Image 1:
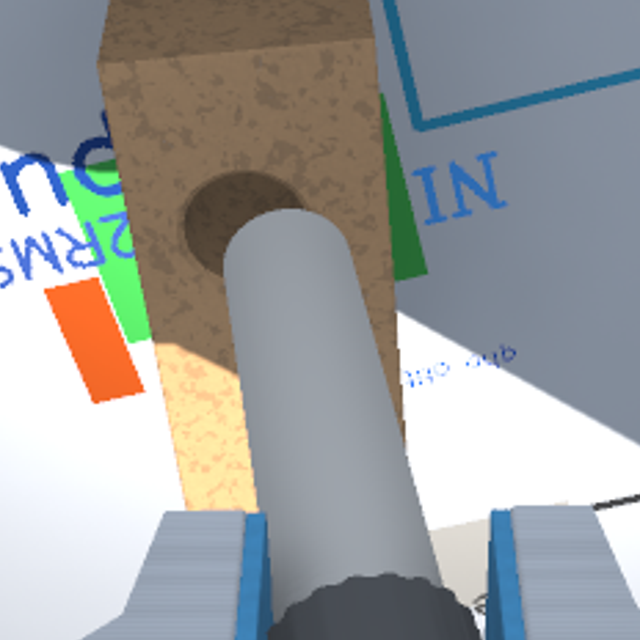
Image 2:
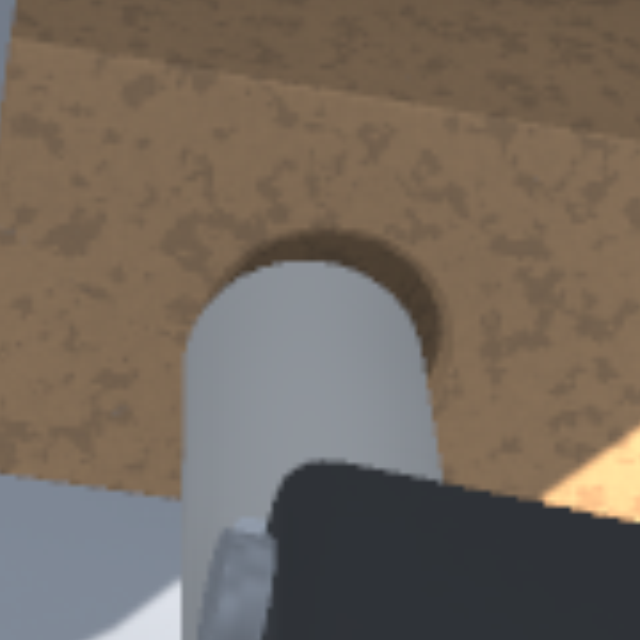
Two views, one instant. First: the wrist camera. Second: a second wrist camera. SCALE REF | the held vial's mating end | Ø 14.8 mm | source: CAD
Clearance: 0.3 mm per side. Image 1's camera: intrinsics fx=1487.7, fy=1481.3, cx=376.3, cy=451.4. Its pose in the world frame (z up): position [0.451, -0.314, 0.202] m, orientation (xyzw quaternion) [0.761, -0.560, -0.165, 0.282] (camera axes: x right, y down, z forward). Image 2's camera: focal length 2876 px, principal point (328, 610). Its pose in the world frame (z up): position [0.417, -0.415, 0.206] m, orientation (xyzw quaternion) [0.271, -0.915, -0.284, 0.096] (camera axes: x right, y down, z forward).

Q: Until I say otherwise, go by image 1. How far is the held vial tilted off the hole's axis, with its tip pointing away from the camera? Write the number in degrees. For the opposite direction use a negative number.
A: +0.3

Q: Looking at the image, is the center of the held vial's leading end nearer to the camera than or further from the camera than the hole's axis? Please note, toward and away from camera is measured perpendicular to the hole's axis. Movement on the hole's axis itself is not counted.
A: Nearer

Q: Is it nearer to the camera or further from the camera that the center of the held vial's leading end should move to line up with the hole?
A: Further
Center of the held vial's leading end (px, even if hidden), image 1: (286, 261)
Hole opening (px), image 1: (246, 232)
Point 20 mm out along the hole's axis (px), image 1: (245, 319)
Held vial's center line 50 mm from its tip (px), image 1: (345, 540)
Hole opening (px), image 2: (325, 342)
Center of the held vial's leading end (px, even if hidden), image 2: (302, 365)
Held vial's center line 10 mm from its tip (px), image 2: (308, 436)
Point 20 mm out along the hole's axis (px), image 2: (332, 504)
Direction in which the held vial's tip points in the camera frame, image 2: [-0.04, -0.50, 0.87]
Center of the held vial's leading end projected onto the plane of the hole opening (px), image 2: (300, 269)
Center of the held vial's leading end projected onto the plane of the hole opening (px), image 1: (284, 209)

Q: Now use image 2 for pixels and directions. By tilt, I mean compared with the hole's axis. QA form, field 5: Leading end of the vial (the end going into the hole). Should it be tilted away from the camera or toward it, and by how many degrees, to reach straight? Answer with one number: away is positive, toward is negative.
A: -4.9°
